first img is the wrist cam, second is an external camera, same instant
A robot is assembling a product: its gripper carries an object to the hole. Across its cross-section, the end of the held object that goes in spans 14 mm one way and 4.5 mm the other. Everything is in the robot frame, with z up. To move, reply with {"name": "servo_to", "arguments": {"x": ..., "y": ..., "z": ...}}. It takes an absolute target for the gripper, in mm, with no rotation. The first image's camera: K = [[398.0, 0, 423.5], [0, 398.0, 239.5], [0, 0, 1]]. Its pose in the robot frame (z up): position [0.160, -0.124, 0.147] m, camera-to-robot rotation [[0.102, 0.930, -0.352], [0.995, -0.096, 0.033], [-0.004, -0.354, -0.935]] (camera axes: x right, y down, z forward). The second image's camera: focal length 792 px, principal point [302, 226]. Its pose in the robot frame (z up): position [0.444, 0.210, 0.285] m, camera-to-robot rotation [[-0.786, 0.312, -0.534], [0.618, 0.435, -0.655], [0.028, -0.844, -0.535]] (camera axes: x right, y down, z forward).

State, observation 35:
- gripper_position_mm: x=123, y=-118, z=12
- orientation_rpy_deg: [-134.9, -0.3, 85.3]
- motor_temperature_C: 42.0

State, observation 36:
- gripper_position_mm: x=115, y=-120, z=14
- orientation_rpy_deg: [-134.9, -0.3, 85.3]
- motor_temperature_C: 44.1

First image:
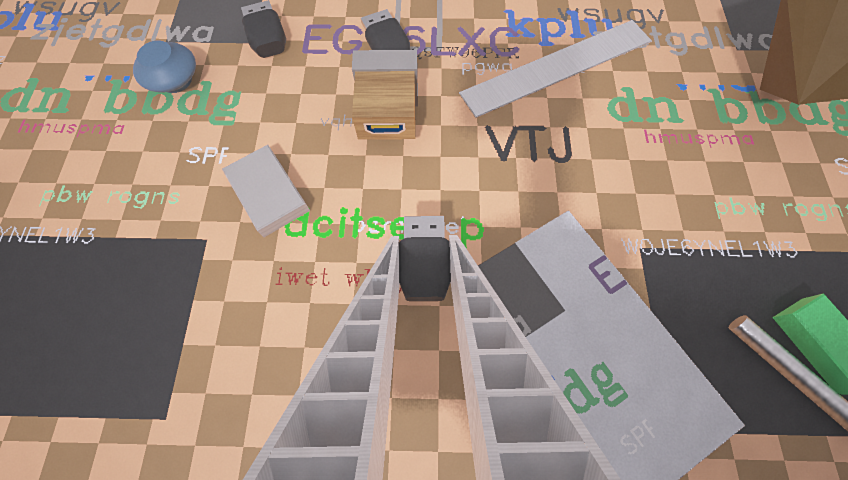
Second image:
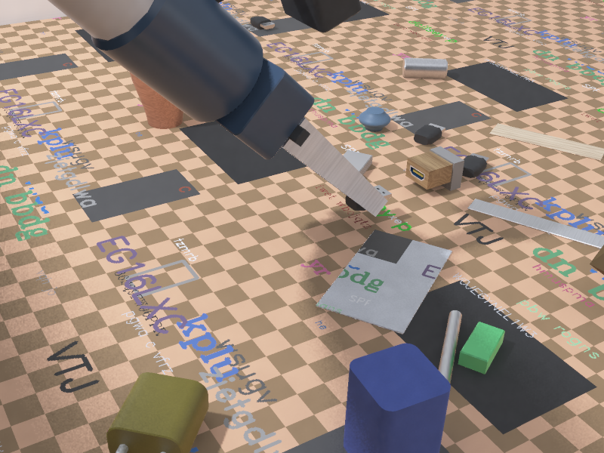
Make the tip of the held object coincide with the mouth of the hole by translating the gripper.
{"name": "servo_to", "arguments": {"x": 72, "y": -131, "z": 10}}
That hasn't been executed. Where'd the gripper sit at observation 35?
x=123, y=-118, z=12
